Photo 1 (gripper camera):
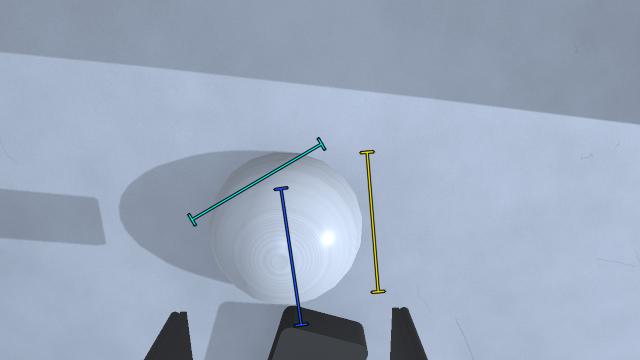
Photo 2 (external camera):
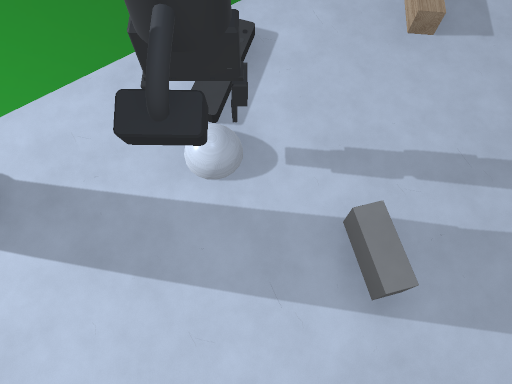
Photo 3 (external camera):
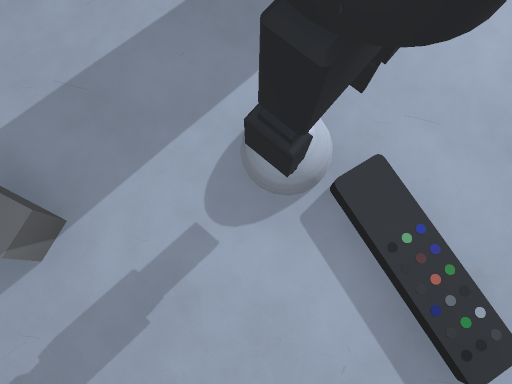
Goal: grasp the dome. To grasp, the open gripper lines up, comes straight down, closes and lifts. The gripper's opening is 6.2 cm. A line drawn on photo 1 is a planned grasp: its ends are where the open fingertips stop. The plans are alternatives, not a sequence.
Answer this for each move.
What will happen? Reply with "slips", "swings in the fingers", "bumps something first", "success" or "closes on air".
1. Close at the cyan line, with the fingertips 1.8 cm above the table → slips
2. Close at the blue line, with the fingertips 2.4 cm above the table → slips
